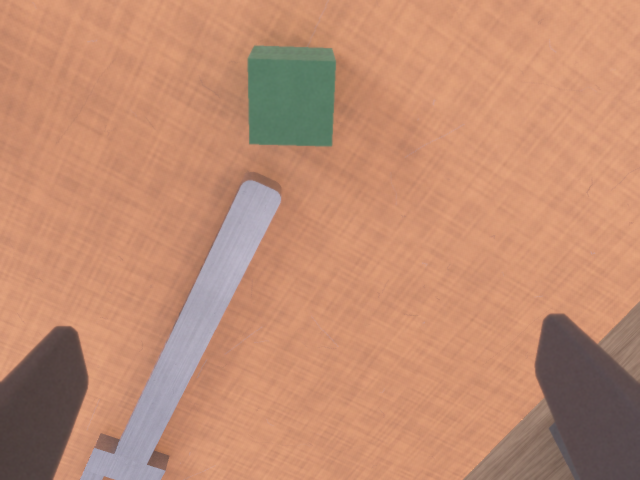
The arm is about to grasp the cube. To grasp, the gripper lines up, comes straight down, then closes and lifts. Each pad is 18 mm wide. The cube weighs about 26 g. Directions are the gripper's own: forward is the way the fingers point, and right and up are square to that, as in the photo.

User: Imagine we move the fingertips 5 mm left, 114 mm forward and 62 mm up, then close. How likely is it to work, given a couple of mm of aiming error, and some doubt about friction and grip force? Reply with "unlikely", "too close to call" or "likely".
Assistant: unlikely

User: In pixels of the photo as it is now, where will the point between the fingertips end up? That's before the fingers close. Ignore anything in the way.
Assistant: [289, 13]

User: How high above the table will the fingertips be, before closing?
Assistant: 17 mm

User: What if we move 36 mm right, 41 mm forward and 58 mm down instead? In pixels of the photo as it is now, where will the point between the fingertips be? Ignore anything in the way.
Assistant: [421, 410]

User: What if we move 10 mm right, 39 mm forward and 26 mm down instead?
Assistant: [344, 338]
